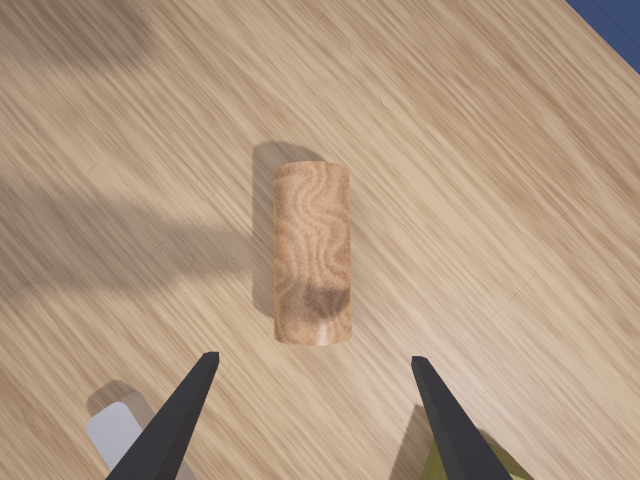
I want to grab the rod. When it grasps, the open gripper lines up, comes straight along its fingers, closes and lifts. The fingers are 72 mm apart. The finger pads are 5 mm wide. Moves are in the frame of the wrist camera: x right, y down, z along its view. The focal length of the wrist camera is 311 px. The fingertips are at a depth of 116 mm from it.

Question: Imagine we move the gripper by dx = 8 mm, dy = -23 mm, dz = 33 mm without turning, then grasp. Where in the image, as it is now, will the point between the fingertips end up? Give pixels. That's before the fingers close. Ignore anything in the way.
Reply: (333, 284)

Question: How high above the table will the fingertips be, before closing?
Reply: 36 mm

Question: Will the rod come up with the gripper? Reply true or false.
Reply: false

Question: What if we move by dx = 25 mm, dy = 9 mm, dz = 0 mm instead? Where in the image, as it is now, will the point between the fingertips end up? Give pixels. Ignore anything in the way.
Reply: (381, 382)

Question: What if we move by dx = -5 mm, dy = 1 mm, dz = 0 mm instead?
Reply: (301, 360)

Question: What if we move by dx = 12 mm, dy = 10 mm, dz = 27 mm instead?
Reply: (342, 357)

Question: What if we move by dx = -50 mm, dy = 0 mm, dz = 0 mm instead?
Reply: (182, 358)
